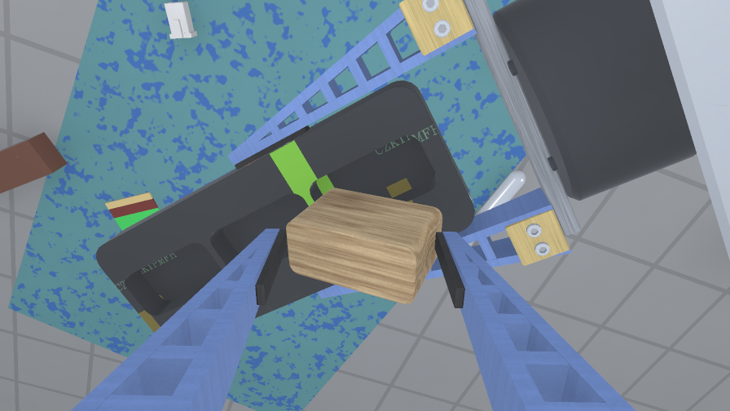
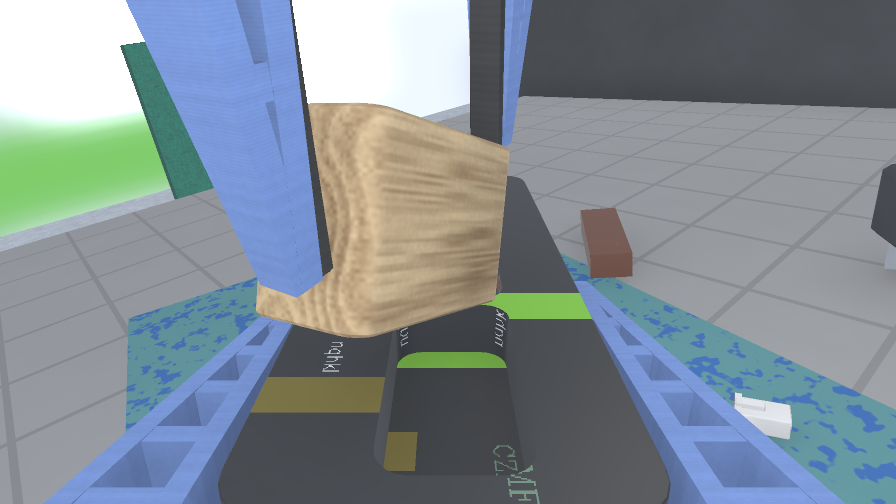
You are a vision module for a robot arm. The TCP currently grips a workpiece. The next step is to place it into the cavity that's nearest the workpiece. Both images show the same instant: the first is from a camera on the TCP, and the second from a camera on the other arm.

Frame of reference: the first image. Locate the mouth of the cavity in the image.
(372,185)
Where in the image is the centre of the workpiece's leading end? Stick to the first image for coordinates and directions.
(382,221)
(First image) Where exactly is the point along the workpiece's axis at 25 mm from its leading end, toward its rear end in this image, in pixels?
(349,259)
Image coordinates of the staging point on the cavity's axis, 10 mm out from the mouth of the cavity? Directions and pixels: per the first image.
(369,195)
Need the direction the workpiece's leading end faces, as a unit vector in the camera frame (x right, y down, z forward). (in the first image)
[0.42, -0.41, 0.81]
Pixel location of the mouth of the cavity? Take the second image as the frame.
(453,370)
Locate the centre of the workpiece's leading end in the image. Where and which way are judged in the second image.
(393,305)
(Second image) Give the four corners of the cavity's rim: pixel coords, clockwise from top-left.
(397,304), (506,304), (543,475), (369,475)
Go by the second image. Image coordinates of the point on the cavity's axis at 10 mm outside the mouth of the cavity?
(453,318)
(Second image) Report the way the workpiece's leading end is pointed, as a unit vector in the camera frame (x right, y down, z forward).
[-0.09, 0.99, 0.09]
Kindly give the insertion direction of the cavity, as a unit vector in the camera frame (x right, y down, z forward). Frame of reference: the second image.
[0.00, 0.92, 0.40]
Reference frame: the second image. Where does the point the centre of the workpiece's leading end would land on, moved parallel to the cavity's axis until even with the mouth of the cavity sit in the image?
(396,371)
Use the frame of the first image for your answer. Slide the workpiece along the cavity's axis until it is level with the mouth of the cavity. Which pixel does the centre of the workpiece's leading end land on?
(384,207)
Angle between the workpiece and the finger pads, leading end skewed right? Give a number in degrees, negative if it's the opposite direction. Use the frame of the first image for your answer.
+24.4
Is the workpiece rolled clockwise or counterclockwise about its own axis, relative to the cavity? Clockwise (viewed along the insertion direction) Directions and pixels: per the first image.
clockwise
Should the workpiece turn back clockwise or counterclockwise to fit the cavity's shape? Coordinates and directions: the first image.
counterclockwise
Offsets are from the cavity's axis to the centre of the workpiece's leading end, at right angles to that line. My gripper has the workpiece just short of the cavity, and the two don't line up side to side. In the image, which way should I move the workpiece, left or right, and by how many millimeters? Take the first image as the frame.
Left, 6.2 mm
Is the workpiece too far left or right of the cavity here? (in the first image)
right
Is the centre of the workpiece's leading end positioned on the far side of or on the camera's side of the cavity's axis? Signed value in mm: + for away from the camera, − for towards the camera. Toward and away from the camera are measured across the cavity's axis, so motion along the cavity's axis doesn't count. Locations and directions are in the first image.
+7.2
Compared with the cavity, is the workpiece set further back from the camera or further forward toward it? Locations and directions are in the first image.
Further back
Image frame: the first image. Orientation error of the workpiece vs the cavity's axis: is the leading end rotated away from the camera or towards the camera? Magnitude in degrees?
towards, 7.9 degrees
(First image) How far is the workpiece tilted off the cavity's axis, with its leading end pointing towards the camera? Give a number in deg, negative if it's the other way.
+7.9
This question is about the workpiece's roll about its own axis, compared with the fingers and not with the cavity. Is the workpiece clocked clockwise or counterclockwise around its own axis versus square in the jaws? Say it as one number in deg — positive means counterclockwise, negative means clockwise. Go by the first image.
+1.4
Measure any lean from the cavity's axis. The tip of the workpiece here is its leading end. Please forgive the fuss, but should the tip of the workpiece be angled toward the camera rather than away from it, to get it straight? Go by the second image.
No
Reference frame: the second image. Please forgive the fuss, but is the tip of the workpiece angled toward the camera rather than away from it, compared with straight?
Yes
